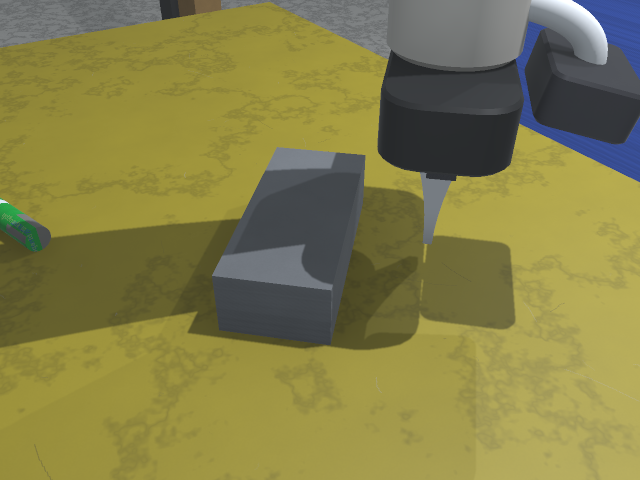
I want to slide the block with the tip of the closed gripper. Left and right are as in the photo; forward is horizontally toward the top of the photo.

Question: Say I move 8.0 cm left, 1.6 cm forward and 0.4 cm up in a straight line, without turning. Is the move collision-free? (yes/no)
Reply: no
